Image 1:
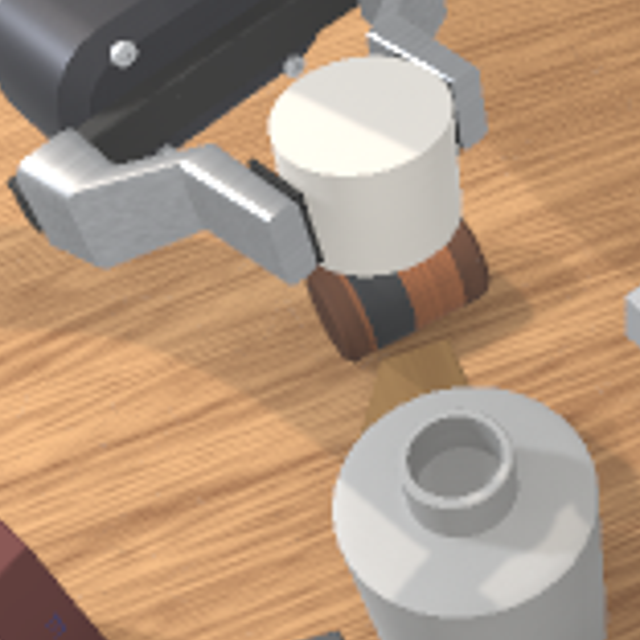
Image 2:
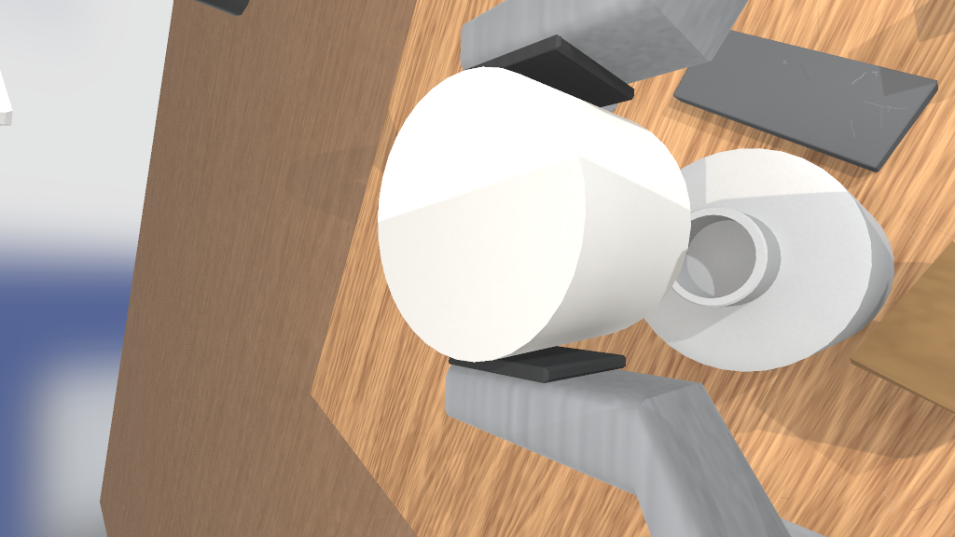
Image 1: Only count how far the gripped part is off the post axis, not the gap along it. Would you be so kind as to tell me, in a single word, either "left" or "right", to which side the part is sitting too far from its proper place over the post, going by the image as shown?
left

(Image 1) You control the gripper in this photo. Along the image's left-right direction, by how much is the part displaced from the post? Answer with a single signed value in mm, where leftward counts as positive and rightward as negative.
+4 mm

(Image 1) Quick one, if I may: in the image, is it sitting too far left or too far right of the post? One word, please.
left

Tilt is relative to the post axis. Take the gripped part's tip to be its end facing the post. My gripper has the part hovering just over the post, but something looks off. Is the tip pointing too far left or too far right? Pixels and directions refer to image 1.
Too far left.

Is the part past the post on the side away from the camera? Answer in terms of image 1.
Yes
